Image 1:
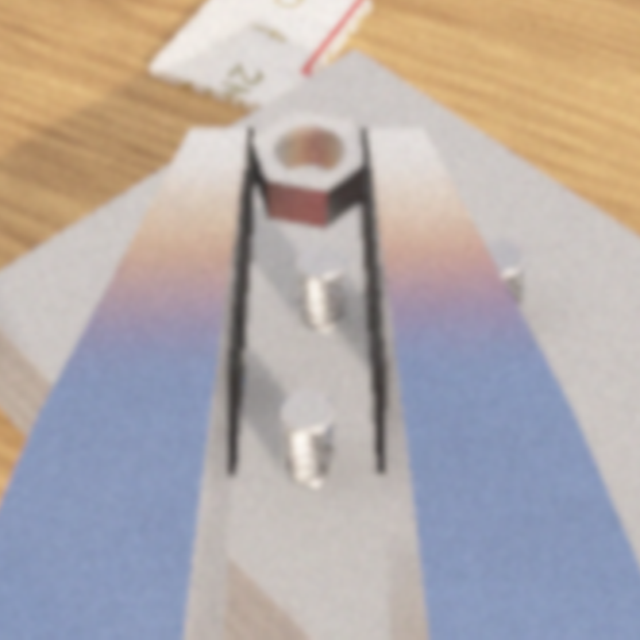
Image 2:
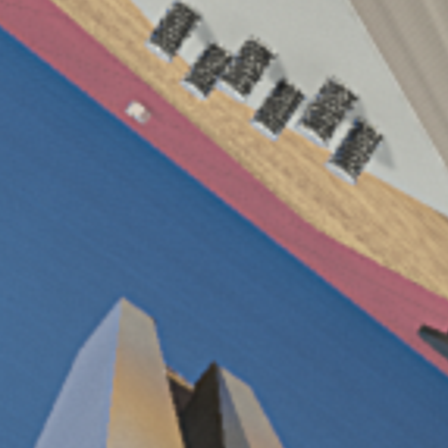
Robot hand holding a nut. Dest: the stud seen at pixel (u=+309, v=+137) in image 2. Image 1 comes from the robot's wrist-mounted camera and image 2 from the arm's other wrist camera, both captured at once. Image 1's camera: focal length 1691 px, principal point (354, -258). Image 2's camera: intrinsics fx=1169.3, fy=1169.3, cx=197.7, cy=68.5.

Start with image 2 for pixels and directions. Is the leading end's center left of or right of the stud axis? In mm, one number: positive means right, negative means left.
+1.9

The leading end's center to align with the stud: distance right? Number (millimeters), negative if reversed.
-1.9

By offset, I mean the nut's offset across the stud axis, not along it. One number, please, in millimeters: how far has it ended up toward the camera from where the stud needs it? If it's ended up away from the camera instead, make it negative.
+6.7 mm
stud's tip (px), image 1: (308, 409)
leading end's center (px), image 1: (309, 191)
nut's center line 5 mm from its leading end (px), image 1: (309, 150)
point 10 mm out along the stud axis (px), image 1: (308, 345)
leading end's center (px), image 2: (167, 368)
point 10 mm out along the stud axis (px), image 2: (271, 192)
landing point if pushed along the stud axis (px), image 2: (325, 137)
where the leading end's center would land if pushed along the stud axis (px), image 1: (307, 464)

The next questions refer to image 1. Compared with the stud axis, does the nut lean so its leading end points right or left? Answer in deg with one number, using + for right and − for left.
0
